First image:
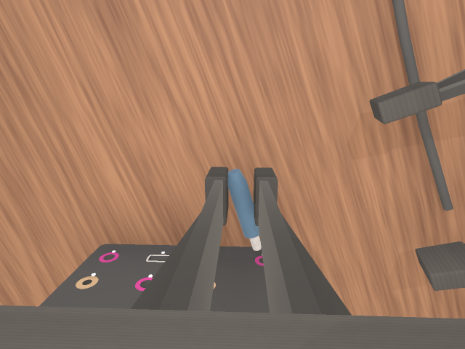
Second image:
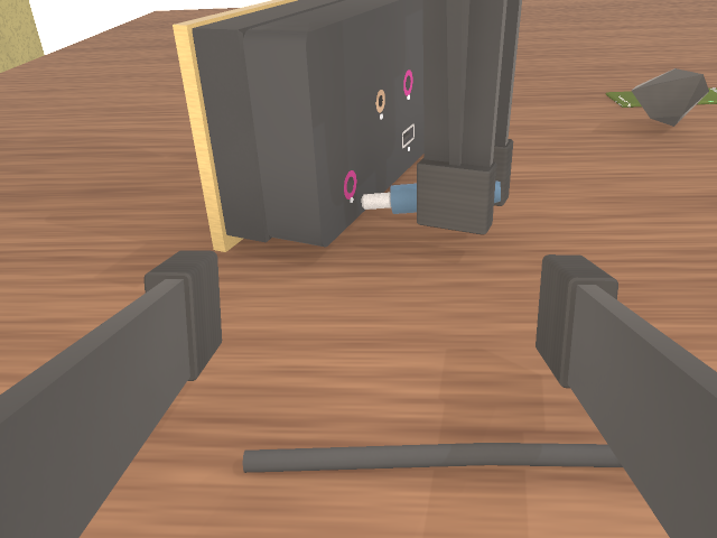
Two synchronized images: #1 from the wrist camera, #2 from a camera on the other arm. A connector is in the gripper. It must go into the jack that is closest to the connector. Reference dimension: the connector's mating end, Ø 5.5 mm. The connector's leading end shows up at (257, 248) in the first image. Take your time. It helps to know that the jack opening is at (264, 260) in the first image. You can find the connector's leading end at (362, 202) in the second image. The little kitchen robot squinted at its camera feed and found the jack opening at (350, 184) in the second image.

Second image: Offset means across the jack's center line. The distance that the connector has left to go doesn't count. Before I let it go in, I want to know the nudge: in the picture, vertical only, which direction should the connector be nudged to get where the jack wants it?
Up

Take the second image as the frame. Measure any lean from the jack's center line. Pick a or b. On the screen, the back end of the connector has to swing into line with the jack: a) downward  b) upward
a

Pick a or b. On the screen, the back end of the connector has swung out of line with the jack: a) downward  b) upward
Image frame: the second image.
b

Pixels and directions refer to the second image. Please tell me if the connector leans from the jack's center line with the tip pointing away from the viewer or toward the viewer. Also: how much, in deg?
12.7° toward

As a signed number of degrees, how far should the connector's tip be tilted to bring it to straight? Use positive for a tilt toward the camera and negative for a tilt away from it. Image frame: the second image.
-12.7°

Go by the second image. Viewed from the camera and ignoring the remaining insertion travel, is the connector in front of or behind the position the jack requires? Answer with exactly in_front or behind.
behind

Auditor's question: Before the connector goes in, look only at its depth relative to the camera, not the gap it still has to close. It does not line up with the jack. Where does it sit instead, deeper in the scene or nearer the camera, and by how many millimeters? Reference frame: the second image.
Deeper in the scene, 6.1 mm
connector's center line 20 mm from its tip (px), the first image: (248, 219)
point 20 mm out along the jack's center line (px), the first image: (265, 227)
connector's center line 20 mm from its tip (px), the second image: (417, 197)
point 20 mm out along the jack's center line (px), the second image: (402, 192)
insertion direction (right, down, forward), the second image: [-0.91, -0.18, 0.38]
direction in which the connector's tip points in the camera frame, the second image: [-0.98, 0.06, 0.19]
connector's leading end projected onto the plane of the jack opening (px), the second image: (355, 201)
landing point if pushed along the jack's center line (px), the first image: (257, 253)

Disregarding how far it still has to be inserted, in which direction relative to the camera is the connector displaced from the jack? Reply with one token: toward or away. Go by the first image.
away
